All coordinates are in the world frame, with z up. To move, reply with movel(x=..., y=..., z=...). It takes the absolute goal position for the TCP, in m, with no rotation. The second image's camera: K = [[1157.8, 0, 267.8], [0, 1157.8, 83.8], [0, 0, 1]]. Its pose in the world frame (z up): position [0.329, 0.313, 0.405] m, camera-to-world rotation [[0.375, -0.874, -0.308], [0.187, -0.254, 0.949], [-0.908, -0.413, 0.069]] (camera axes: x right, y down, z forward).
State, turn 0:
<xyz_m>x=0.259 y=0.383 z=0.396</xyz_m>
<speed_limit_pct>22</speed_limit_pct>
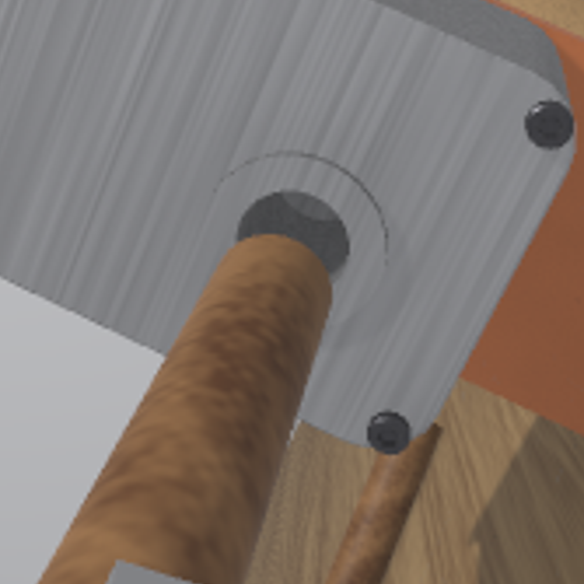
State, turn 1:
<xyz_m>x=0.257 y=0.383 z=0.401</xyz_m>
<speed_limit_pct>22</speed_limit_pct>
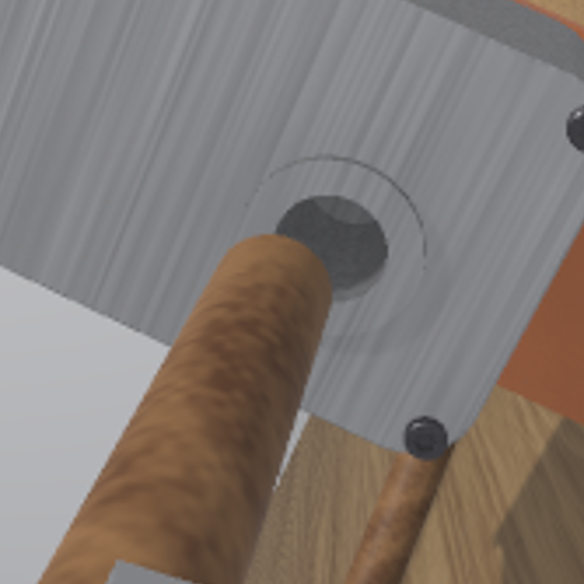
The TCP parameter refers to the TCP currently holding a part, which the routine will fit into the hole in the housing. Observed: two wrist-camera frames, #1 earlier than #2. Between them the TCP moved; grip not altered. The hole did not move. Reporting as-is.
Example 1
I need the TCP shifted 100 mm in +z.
movel(x=0.257, y=0.383, z=0.501)

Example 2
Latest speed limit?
22%
